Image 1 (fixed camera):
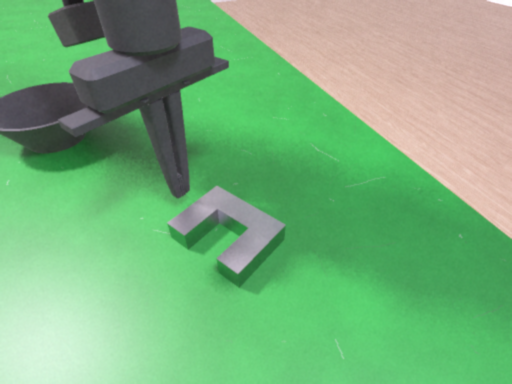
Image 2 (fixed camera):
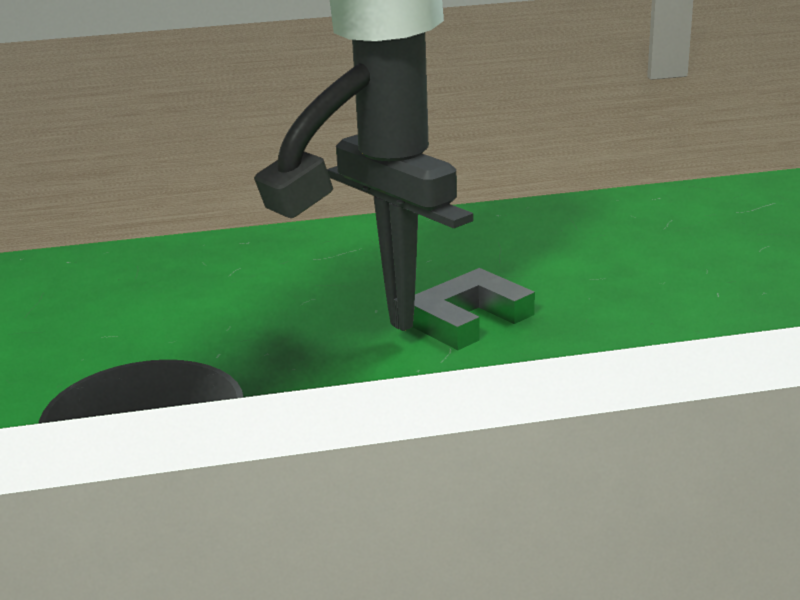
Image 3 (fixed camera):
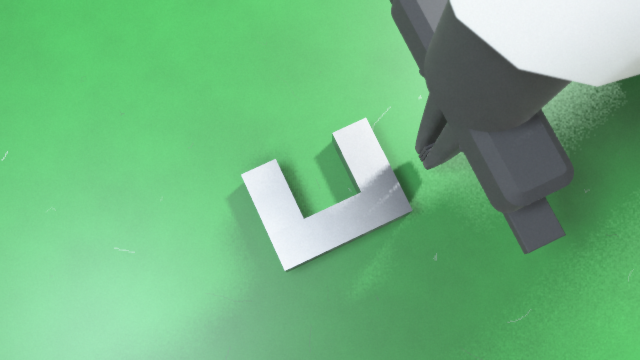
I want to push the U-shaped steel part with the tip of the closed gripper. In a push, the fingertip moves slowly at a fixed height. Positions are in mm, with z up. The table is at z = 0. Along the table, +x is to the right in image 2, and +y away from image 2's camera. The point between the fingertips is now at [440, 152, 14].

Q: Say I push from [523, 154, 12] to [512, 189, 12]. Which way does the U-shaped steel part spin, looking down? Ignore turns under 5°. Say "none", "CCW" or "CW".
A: CCW
